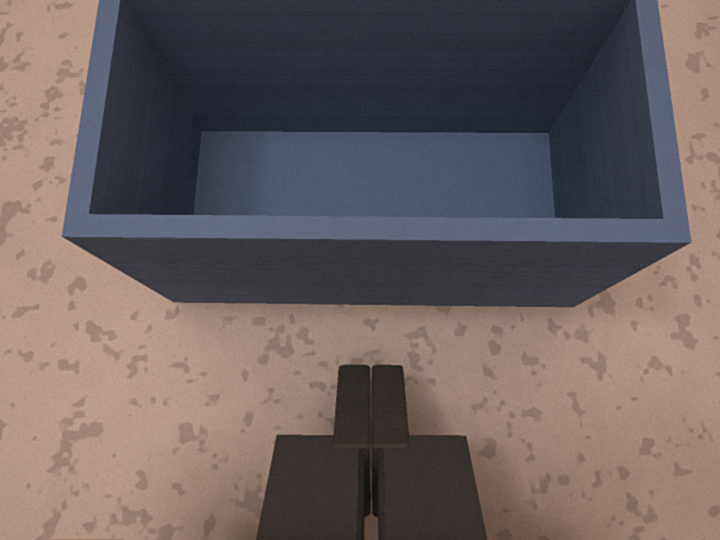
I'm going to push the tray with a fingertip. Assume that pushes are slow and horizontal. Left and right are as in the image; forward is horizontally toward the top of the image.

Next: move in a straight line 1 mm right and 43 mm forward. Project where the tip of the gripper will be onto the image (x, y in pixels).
(373, 219)

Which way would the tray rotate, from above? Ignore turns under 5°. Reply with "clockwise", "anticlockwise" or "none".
none

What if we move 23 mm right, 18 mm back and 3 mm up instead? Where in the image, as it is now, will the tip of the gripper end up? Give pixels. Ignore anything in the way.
(480, 482)

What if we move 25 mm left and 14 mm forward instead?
(264, 337)

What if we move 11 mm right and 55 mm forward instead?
(413, 174)

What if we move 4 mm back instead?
(371, 416)

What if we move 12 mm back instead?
(371, 451)
